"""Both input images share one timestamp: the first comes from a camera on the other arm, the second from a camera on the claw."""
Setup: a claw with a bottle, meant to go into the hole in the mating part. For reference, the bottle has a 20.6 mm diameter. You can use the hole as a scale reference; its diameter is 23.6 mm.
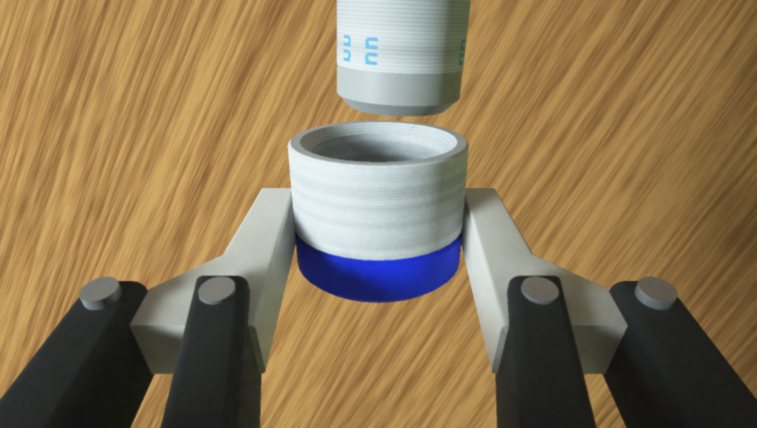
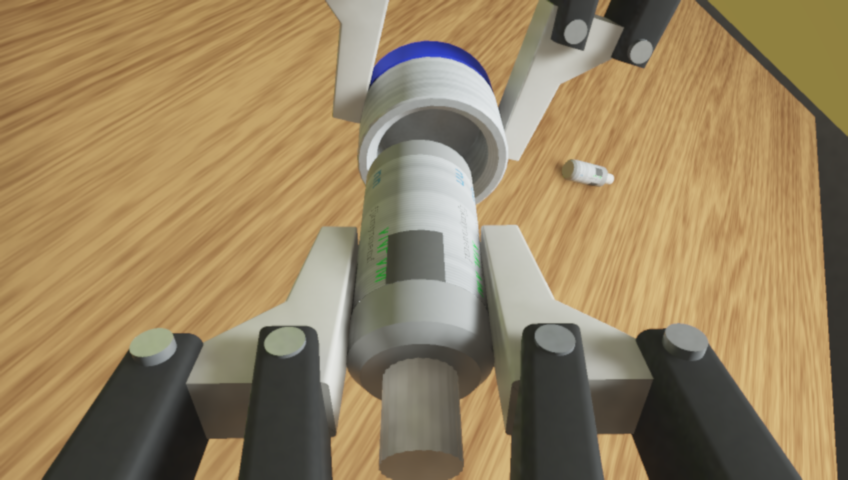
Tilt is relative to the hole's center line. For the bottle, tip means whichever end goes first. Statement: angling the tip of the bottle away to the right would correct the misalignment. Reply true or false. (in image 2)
false
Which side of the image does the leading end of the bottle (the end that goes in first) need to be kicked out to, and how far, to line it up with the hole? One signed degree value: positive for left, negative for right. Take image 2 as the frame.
2°
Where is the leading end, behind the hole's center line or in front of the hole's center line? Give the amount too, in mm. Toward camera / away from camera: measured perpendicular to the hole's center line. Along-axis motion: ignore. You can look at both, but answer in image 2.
1 mm in front
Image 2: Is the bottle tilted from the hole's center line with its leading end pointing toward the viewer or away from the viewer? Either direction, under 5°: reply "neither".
neither
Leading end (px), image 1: [397, 105]
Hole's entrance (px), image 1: [378, 139]
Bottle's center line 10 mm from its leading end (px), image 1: [401, 43]
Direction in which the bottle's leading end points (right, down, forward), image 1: [-0.04, 0.91, 0.41]
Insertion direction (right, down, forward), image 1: [0.00, 0.92, 0.40]
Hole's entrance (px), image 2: [433, 163]
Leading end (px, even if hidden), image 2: [418, 178]
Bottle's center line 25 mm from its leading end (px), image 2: [419, 272]
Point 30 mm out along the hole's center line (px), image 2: [443, 274]
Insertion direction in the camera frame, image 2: [-0.05, -0.72, 0.70]
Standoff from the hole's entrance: 6 mm
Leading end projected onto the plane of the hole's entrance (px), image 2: [417, 160]
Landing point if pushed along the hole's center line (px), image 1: [397, 139]
